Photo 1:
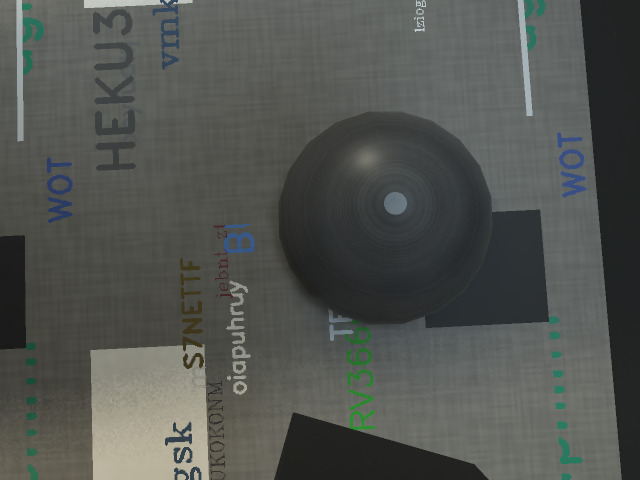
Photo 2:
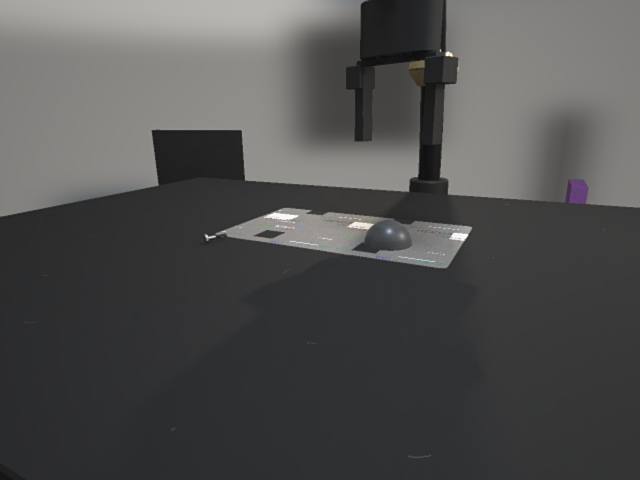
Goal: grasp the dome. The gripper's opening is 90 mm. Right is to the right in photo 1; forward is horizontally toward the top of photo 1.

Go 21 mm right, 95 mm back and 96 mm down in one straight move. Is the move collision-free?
Yes
